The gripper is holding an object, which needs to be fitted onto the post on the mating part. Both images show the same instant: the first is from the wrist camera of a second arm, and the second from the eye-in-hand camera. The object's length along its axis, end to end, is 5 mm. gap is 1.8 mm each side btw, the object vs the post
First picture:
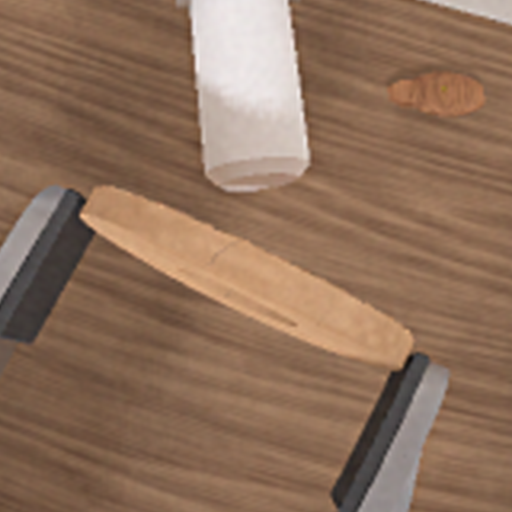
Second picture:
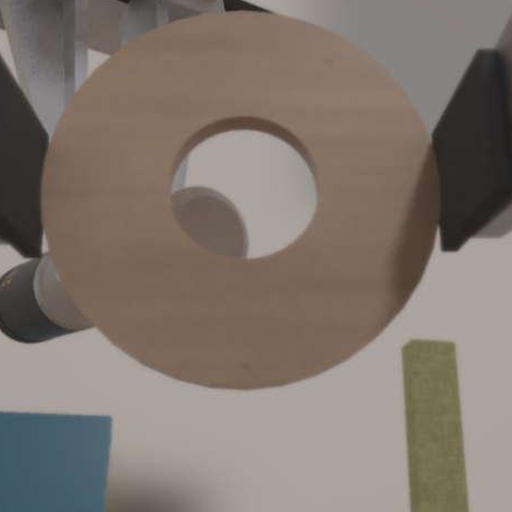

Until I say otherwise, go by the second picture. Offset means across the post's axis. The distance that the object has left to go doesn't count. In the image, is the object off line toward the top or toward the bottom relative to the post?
Toward the top
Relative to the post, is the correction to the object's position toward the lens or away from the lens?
Away from the lens
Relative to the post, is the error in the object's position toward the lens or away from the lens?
Toward the lens
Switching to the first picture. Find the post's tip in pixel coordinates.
(258, 182)
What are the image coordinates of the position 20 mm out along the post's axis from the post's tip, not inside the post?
(271, 312)
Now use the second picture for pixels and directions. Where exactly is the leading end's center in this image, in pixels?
(244, 197)
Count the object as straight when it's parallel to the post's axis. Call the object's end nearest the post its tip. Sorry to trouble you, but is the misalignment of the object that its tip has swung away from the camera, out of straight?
Yes
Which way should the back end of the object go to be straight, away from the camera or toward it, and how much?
Away from the camera, 27.5 degrees.
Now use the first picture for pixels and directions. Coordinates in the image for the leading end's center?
(251, 270)
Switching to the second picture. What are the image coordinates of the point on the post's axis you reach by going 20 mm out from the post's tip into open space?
(285, 205)
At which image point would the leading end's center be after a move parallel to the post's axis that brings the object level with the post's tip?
(196, 217)
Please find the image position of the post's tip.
(209, 235)
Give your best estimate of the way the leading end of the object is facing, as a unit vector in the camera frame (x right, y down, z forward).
[-0.07, 0.29, 0.96]
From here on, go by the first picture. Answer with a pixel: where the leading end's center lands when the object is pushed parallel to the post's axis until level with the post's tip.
(242, 181)
